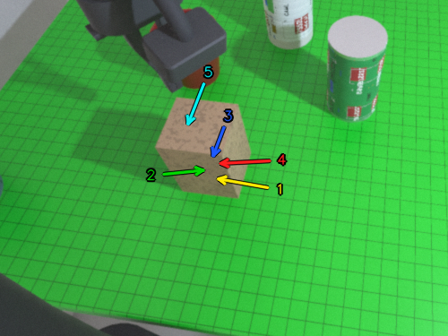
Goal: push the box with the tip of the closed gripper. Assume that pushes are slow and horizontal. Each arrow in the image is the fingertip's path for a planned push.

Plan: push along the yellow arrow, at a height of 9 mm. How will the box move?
It slides, and turns clockwise by about 40° (seen from above).
